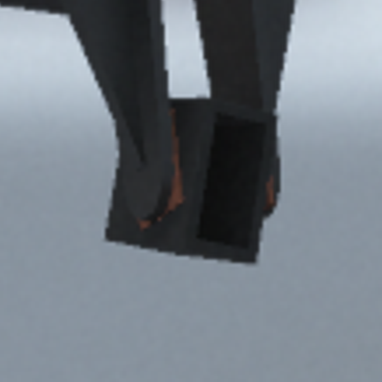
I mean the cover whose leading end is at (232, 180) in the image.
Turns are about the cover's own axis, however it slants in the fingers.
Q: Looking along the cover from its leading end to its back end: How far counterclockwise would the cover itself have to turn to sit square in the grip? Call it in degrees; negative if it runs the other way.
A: +9.1

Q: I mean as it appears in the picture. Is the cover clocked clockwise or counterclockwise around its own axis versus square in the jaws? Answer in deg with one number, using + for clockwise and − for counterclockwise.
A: +9.1

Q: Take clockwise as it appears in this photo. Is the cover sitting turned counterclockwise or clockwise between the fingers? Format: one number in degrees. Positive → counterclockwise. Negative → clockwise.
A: -9.1

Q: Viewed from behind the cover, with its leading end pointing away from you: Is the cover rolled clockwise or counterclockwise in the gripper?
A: counterclockwise
